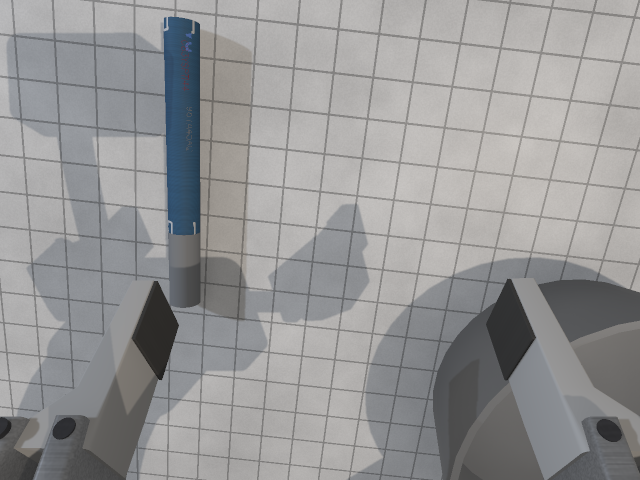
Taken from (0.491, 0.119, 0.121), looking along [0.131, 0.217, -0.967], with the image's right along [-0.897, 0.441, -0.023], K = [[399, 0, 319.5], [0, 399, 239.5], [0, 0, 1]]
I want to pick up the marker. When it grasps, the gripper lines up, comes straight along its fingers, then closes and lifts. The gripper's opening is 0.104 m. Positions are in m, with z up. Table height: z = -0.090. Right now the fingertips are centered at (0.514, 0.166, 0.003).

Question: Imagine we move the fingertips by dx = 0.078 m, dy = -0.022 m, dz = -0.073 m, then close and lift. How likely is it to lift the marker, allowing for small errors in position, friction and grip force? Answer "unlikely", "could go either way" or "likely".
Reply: could go either way

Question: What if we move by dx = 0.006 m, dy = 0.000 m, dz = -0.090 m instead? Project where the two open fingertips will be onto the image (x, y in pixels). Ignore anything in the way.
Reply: (224, 240) and (417, 238)

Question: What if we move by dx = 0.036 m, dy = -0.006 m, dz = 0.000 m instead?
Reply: (68, 333) and (383, 332)

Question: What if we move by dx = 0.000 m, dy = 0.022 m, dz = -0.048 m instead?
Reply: (236, 301) and (469, 300)

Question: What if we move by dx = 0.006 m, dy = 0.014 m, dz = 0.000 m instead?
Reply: (174, 346) and (491, 345)

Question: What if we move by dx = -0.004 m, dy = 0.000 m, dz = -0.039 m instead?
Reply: (212, 262) and (465, 260)

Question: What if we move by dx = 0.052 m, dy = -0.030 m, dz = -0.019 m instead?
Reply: (27, 271) and (309, 269)

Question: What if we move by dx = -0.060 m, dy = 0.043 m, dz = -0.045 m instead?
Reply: (377, 289) and (621, 287)
